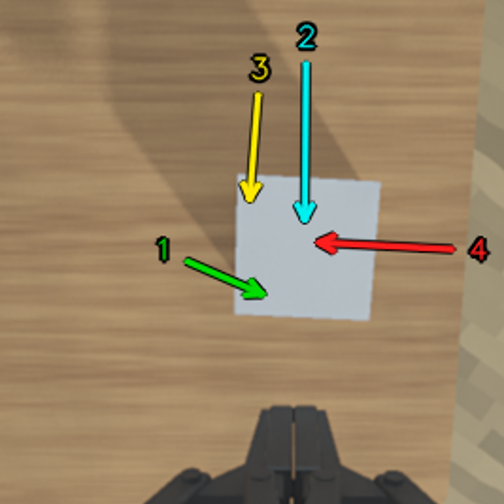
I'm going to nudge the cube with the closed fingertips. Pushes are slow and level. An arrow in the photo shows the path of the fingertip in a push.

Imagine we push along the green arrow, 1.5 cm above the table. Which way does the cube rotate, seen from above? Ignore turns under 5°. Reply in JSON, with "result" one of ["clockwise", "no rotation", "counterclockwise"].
{"result": "counterclockwise"}
